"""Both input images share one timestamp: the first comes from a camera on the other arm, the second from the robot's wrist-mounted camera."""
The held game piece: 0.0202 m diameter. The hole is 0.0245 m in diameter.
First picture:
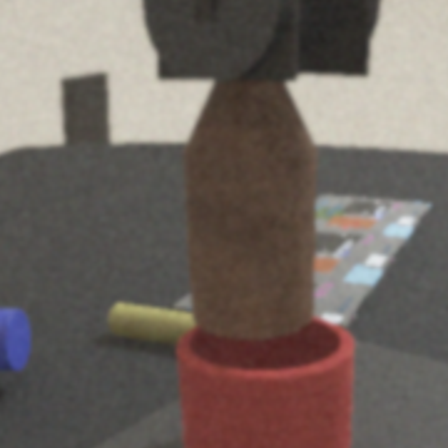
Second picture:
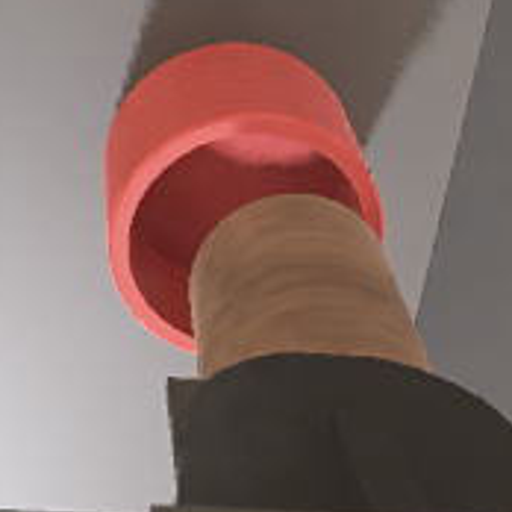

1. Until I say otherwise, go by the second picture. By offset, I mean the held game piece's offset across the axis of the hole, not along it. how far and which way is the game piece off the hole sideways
3.2 mm right
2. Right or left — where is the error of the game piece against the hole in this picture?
Right
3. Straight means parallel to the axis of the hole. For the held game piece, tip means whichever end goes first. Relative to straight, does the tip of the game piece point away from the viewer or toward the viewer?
away
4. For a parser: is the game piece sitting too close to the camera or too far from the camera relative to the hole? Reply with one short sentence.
It is too far from the camera.
